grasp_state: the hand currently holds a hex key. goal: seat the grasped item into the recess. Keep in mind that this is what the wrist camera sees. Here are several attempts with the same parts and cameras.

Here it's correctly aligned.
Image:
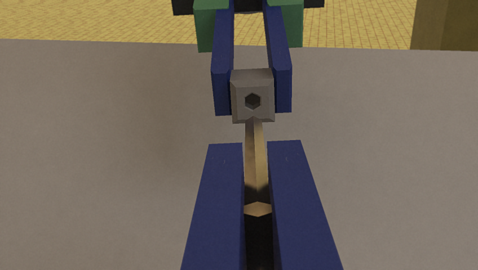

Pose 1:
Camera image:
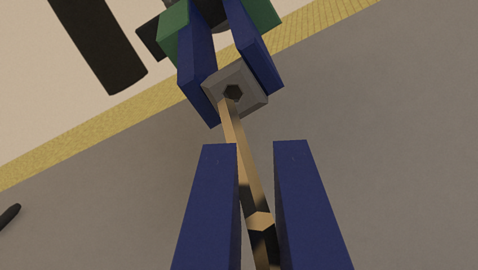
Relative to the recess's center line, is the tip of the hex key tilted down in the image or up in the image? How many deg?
up, 12.1°

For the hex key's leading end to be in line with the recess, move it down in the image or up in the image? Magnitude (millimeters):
up, 2 mm
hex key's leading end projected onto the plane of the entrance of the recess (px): [228, 100]

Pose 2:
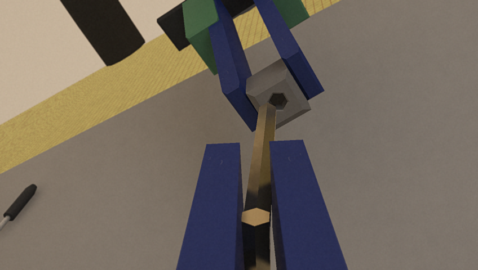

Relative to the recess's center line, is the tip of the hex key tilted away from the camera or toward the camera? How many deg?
toward, 4.0°

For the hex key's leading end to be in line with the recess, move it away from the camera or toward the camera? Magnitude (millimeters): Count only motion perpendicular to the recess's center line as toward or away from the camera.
away, 2 mm
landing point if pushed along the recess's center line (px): [266, 99]

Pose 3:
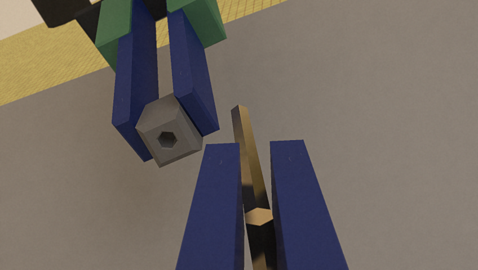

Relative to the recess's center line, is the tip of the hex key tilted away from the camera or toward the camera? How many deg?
away, 0.5°

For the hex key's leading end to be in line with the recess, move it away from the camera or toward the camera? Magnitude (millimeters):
away, 15 mm
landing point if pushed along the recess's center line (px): [239, 106]

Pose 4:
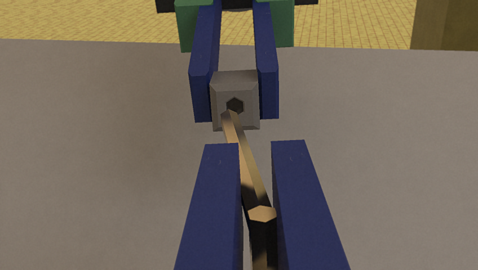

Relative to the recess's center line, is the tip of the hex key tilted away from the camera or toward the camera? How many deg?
toward, 2.2°

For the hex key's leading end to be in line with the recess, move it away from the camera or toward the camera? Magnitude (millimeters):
0 mm
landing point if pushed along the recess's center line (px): [230, 108]

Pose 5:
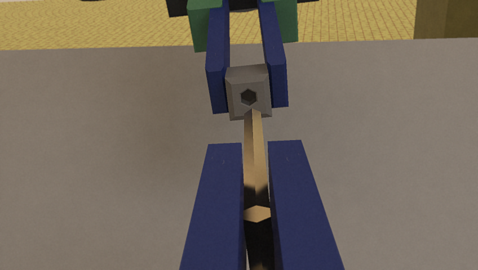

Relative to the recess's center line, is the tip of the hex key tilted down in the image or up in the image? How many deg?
up, 3.2°

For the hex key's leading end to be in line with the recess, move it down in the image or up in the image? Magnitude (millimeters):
down, 1 mm
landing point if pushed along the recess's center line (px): [251, 94]

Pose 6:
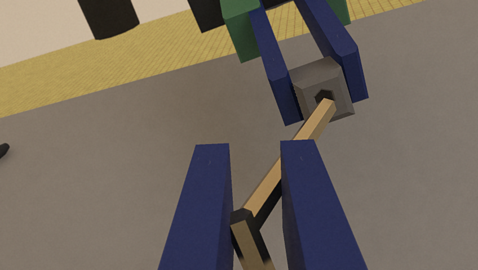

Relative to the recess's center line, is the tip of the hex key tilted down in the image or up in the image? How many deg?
up, 8.7°

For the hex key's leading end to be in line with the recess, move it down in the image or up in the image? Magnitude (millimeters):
down, 1 mm
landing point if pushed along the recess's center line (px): [321, 97]

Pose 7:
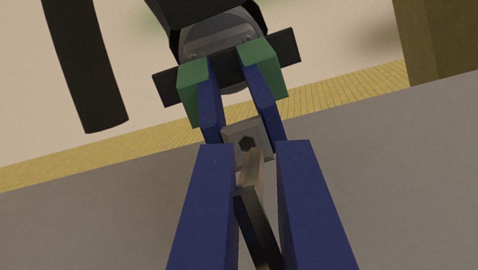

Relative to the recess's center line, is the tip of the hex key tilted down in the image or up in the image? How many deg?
up, 0.9°

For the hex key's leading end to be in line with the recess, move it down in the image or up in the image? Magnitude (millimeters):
up, 1 mm
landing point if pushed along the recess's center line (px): [253, 146]
